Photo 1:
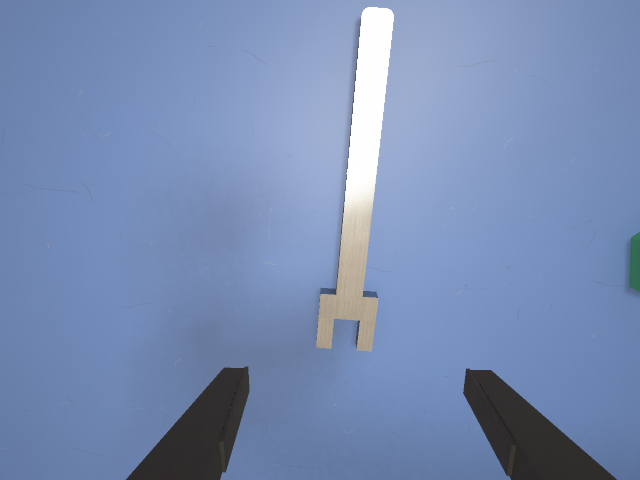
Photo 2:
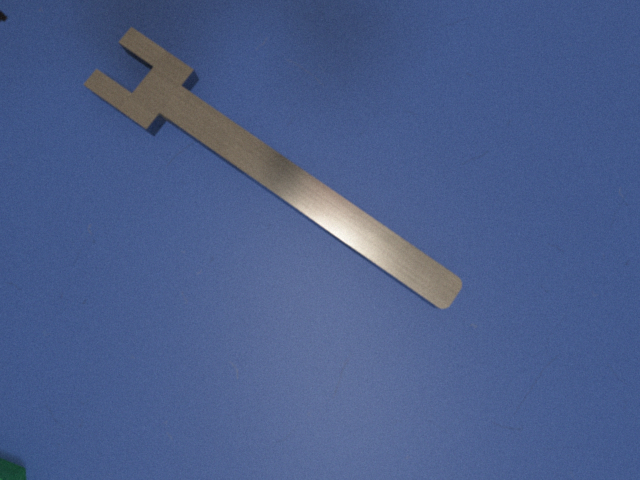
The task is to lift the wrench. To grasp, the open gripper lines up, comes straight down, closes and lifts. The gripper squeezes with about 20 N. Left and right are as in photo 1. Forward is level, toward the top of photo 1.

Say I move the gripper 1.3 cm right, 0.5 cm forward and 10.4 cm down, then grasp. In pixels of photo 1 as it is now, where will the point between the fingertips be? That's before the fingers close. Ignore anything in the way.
[366, 258]

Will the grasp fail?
Yes
